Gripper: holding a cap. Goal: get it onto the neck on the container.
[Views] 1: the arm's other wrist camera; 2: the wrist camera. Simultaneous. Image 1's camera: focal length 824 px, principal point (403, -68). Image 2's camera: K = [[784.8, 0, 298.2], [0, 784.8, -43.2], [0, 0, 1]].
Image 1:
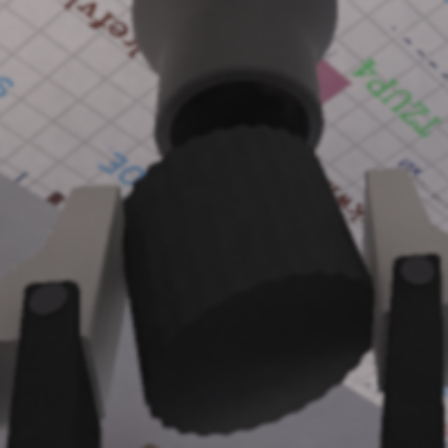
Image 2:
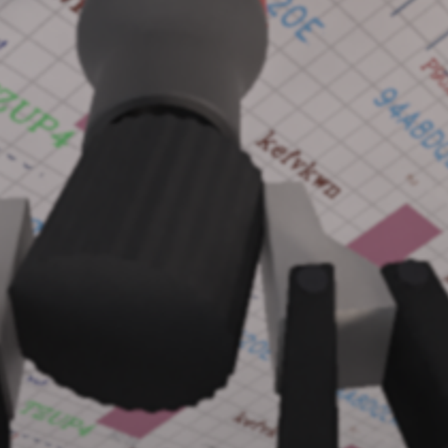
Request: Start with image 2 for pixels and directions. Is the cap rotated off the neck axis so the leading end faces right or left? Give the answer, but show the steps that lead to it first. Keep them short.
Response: Leading end at (173, 191)
20 mm back along its center line: (138, 285)
If it were straight, that would be at (166, 288)
The difference has a component of 27.6 px left
At about 6.48 px/mm, that's 27.6 / 6.48 = 4.3 mm
Its back end leans asin(4.3 / 20) = 12° that way, so its leading end points right
Final answer: right

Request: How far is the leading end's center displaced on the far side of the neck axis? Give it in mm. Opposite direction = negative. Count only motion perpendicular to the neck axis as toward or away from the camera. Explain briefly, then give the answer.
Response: Image 2: leading end at (173, 191), neck at (162, 154)
Image 1: leading end at (225, 203), neck at (241, 133)
Let g be the gap along the axis, d the offset away from image 2's camera, and s the offset to the right in image 2
s ≈ 2.8 mm
In image 2 it looks 6.3 mm out along the axis: 0.7 g + 0.72 d - 0.01 s = 6.3
In image 1 it looks 11.5 mm out along the axis: 0.69 g - 0.72 d - 0.05 s = 11.5
Solving: g = 12.9 mm, d = -3.8 mm
Final answer: -3.8
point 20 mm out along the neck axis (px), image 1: (243, 220)
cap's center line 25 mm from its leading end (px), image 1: (262, 330)
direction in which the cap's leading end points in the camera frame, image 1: [-0.39, -0.50, 0.77]
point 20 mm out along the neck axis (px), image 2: (153, 237)
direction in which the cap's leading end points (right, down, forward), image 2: [0.13, -0.47, 0.87]
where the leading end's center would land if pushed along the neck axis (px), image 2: (177, 140)
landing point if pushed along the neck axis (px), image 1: (224, 148)

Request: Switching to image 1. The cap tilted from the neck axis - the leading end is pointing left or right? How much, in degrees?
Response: left, 12°
